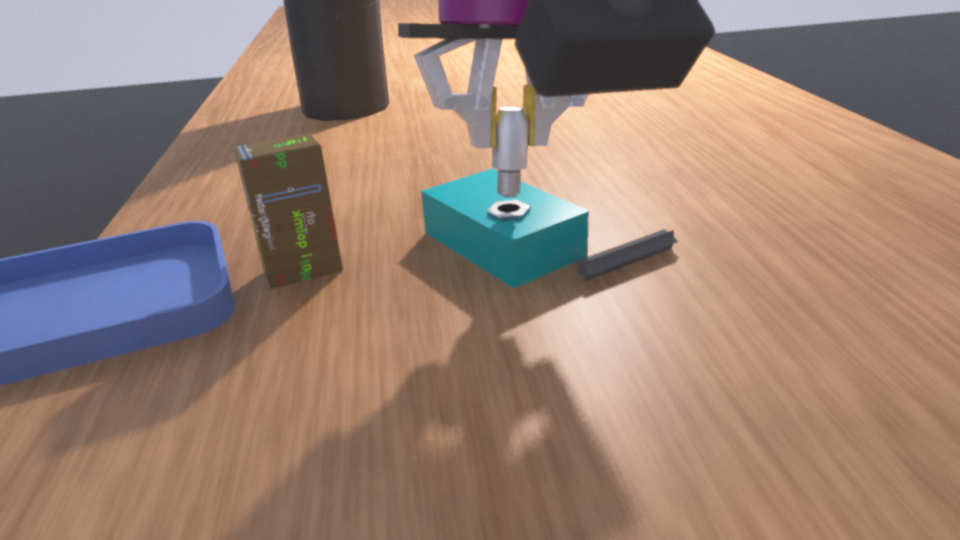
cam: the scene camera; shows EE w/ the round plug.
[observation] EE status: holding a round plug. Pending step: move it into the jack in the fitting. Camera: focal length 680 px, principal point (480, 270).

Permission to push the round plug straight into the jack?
Not yet. Tilt the round plug's back end 4° left and 10° toward the camera, pivoting on its bottom. Shift the round plug 1 mm away from the camera. Then slide it straight in.
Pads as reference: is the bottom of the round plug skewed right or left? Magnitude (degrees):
0°
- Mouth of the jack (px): (508, 208)
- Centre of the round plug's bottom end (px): (508, 195)
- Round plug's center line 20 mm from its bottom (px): (509, 154)
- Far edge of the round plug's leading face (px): (508, 193)
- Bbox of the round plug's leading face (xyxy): [500, 193, 516, 197]
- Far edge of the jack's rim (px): (508, 203)
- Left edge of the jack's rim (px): (496, 208)
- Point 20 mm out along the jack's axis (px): (507, 169)
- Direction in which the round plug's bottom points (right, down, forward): [-0.01, 0.94, 0.34]
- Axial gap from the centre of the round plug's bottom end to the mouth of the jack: 7 mm
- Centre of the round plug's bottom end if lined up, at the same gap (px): (508, 195)
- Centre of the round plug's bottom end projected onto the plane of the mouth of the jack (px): (509, 208)
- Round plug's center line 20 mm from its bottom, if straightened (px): (507, 156)
